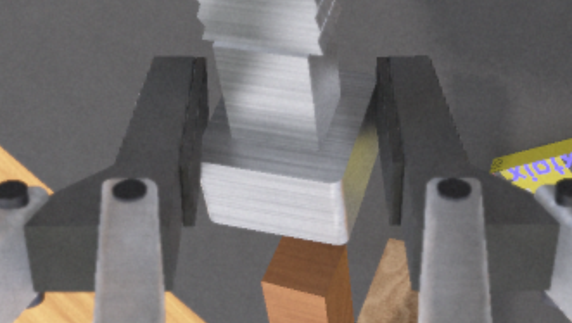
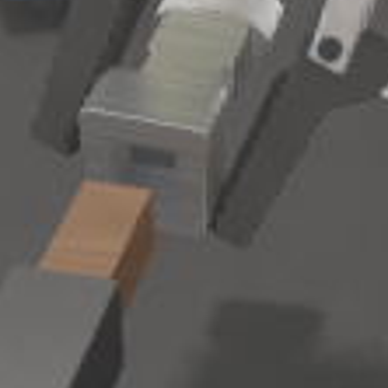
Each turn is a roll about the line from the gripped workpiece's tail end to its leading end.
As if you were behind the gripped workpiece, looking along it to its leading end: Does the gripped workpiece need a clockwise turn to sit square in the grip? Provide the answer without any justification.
no
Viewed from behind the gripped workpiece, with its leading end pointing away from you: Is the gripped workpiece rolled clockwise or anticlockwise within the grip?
clockwise
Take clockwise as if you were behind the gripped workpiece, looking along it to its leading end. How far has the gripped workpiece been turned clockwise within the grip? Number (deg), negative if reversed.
17
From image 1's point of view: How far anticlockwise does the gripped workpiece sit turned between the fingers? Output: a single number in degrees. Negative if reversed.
-17
